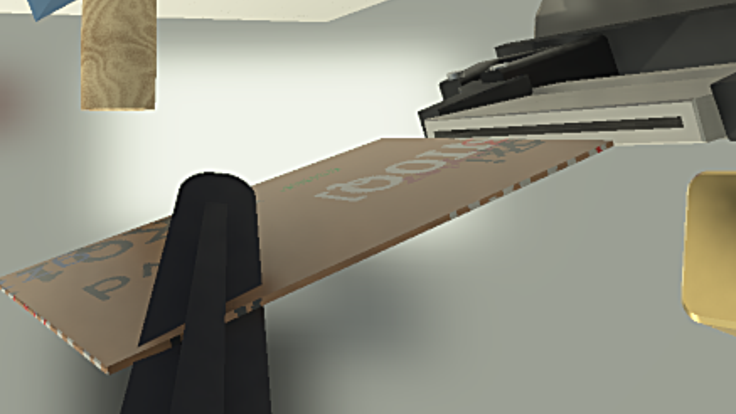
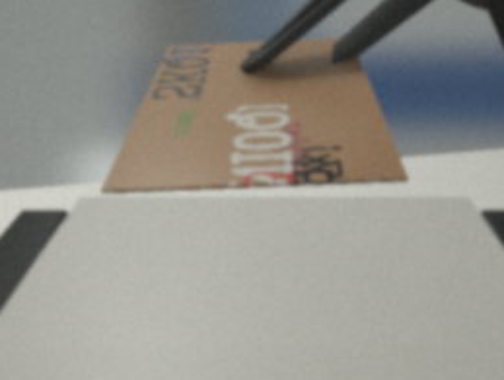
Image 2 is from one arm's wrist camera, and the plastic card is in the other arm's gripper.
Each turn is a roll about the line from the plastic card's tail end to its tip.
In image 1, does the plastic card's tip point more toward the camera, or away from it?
away
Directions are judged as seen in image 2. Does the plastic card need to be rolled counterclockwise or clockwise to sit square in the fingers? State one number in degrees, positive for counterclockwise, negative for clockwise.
30
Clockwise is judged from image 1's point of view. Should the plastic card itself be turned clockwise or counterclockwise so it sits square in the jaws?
clockwise
